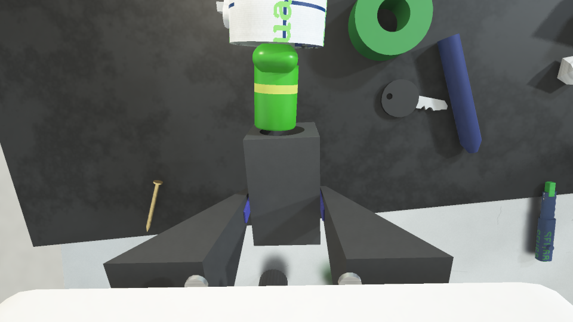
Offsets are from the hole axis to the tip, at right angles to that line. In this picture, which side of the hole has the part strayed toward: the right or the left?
It has strayed toward the left.
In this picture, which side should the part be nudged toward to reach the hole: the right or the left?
It should be nudged toward the right.
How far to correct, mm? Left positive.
-3 mm
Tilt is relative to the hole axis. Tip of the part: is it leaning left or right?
Left.
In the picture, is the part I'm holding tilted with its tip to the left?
Yes
